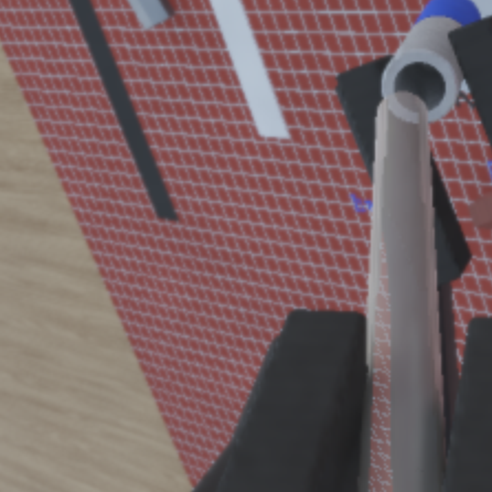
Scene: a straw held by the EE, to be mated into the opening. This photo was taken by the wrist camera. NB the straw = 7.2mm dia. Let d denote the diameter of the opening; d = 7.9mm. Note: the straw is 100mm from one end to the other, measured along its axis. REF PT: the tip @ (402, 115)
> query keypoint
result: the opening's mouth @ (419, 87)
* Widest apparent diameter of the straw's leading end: 51 px
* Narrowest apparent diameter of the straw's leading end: 48 px
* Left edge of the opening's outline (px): (393, 87)
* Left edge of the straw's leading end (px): (376, 116)
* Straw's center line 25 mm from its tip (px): (402, 181)
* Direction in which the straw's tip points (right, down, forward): [-0.12, -0.32, 0.94]
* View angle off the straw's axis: 19°

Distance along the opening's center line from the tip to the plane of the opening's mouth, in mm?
Hard to tell when looking along the axis: roughly 5 to 28 mm. A side view would settle it.
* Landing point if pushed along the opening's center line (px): (413, 94)

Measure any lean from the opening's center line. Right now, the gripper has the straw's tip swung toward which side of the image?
Left

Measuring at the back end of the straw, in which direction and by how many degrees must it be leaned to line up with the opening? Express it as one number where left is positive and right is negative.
+6°

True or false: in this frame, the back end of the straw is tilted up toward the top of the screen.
False

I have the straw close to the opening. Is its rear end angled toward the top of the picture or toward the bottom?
Bottom

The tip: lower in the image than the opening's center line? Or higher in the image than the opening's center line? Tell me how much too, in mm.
1 mm lower
